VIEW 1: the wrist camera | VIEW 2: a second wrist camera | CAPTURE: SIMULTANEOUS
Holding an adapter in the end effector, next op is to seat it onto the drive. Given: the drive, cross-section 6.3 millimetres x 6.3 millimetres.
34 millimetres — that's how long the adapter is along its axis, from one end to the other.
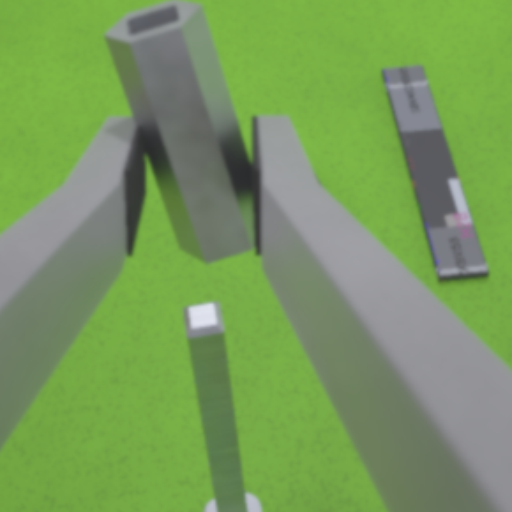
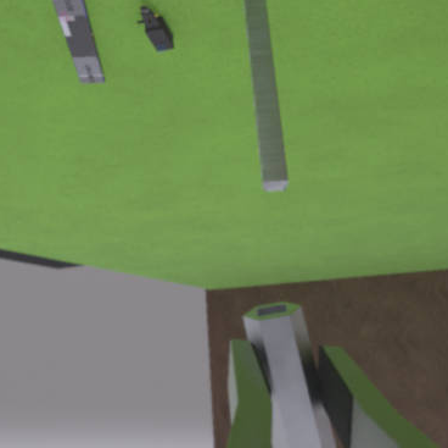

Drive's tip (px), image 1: [202, 315]
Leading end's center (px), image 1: [225, 236]
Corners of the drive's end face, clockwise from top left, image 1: [185, 305], [216, 300], [220, 326], [189, 331]
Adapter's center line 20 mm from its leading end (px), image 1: [184, 113]
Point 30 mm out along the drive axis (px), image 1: [184, 195]
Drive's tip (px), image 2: [275, 188]
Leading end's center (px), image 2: [271, 310]
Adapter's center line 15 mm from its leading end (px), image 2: [288, 379]
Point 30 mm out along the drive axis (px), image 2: [289, 311]
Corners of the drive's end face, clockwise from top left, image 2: [265, 186], [286, 185], [285, 190], [265, 191]
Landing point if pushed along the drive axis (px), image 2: [258, 178]
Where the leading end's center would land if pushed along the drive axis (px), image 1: [239, 359]
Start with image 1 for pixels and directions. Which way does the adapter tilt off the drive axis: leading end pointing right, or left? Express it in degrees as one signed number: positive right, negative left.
+10
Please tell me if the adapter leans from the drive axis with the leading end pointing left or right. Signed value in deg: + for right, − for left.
+10
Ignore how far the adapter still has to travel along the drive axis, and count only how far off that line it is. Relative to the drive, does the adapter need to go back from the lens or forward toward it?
Back from the lens, 9.4 mm.
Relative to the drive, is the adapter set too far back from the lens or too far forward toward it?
Too far forward toward the lens, 9.4 mm.
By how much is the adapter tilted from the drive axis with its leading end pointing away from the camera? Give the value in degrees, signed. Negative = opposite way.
-18
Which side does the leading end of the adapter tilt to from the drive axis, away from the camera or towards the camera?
Towards
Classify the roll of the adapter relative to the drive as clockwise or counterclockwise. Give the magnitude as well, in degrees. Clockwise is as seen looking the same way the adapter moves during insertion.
2 deg counterclockwise
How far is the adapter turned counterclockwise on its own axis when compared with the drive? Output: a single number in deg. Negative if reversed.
+2
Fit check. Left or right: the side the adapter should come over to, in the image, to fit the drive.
Left
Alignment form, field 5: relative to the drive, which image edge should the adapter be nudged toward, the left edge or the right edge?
Left edge
